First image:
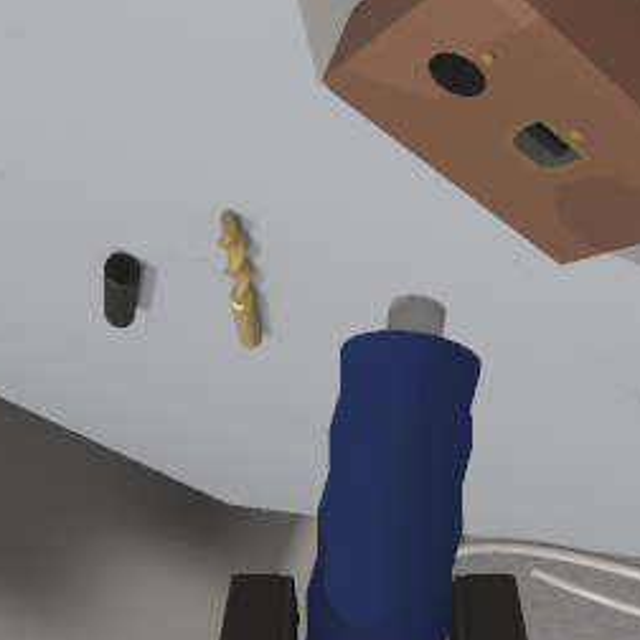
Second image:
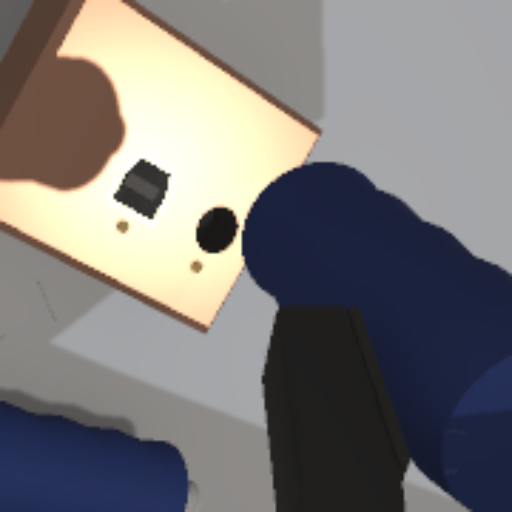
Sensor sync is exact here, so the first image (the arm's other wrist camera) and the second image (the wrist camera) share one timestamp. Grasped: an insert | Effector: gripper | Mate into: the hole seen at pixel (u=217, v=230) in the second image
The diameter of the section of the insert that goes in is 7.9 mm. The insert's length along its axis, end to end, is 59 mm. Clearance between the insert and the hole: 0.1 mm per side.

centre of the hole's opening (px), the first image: (457, 75)
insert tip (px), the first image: (417, 307)
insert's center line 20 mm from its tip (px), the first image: (399, 444)
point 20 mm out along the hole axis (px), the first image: (401, 209)
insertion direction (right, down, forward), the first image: [0.37, -0.92, 0.11]
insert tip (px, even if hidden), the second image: (292, 214)
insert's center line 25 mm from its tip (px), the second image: (370, 284)
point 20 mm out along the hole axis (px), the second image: (289, 265)
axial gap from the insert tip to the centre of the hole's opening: 2.75 cm
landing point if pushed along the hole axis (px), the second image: (189, 171)
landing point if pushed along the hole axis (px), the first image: (488, 134)

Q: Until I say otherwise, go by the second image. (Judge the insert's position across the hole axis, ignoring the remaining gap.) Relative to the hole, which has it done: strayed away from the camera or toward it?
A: toward

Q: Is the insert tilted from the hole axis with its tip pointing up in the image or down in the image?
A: up

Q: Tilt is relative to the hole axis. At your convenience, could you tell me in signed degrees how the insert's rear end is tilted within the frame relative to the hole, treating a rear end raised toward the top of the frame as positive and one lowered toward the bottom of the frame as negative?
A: -9°

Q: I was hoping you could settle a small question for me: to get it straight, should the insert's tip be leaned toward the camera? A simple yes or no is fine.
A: Yes

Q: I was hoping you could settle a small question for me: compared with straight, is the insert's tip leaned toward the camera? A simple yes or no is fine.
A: No

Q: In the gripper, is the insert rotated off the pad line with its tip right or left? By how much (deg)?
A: left, 7°

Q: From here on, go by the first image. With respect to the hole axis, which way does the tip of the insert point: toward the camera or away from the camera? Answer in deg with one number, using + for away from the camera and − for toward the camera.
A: +5

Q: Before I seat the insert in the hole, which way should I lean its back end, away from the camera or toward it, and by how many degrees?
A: Away from the camera, by 5 degrees.
